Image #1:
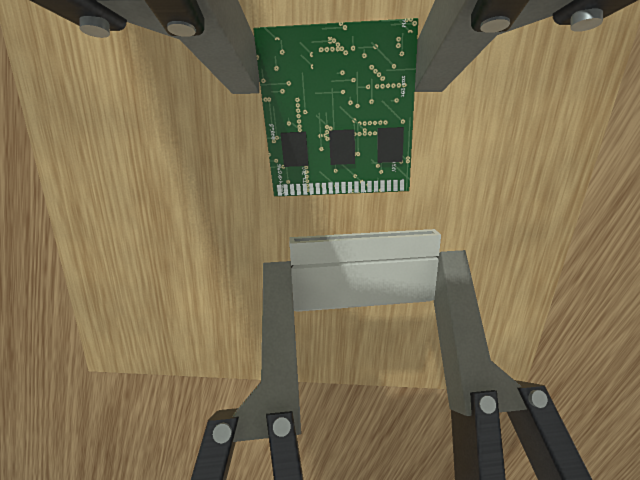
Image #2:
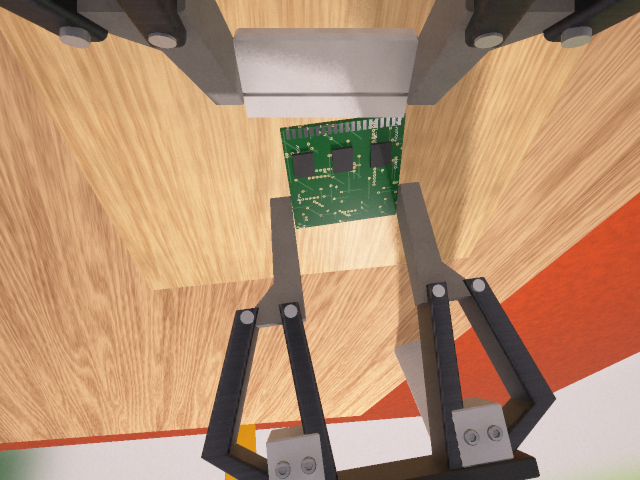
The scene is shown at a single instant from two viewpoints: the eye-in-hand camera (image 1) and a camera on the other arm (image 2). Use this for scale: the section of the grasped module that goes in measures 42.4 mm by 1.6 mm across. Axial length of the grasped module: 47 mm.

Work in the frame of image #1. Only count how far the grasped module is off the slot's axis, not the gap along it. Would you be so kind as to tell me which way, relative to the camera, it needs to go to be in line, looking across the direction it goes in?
Toward the camera

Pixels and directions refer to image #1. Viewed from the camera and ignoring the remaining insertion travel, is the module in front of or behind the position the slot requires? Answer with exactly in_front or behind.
behind

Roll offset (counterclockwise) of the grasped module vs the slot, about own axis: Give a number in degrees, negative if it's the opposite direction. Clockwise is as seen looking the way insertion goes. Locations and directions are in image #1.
-9

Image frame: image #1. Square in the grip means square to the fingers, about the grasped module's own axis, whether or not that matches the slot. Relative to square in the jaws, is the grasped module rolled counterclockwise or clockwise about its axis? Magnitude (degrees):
0°

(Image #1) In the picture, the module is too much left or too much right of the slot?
Too much left

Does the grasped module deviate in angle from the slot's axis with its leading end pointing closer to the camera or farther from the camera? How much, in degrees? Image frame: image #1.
Farther, 7°

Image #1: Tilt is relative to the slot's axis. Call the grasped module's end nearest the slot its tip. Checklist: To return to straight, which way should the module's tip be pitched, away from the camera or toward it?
The tip should be pitched 7° toward the camera.

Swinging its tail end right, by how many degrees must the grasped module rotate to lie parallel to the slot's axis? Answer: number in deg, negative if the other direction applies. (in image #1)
2

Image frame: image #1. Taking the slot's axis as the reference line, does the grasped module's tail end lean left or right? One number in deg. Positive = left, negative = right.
2
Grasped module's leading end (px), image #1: (341, 193)
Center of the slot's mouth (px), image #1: (365, 236)
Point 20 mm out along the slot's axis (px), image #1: (367, 170)
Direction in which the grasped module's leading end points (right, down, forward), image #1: [0.05, 0.88, 0.48]
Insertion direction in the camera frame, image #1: [0.01, 0.93, 0.37]
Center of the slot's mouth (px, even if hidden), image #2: (325, 112)
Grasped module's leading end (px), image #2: (343, 120)
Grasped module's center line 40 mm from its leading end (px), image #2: (345, 208)
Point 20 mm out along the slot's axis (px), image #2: (325, 162)
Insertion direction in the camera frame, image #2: [0.00, -0.59, -0.80]
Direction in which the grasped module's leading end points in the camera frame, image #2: [-0.06, -0.68, -0.73]
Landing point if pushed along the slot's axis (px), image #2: (344, 91)
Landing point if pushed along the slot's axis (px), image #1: (341, 225)
